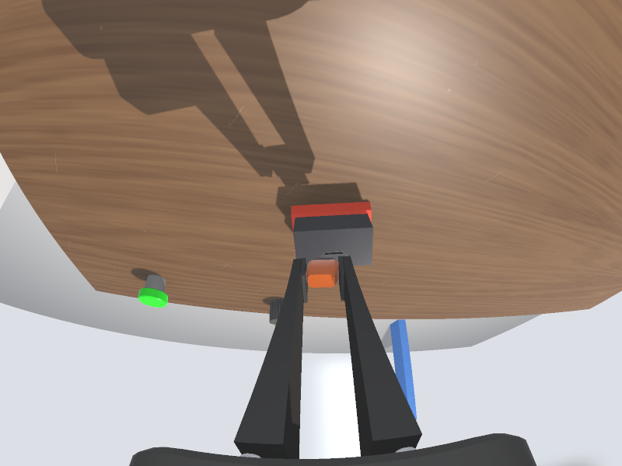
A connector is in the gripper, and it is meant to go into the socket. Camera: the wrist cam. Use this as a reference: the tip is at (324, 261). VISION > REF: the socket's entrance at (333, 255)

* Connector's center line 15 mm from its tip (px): (323, 270)
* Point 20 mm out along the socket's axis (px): (335, 274)
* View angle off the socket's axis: 30 degrees
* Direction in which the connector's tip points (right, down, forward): [0.07, -0.23, 0.97]
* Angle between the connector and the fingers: 14 degrees
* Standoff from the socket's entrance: 11.8 mm
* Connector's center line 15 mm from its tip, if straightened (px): (325, 276)
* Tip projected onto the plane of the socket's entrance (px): (323, 251)

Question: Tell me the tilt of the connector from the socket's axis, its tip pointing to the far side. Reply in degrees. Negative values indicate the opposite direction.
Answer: +13

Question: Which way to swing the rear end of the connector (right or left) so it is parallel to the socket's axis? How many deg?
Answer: 3 degrees right

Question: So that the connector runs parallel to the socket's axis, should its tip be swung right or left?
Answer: Left

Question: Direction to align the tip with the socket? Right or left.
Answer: Right

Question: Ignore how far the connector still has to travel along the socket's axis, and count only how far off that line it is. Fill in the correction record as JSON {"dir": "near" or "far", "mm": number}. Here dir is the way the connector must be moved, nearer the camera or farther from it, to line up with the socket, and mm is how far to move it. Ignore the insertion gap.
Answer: {"dir": "far", "mm": 3.7}

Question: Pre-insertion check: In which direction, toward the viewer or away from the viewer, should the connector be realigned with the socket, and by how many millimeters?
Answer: Away from the viewer, 3.7 mm

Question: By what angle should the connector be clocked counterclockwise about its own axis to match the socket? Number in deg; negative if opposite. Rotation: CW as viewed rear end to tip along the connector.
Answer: 0
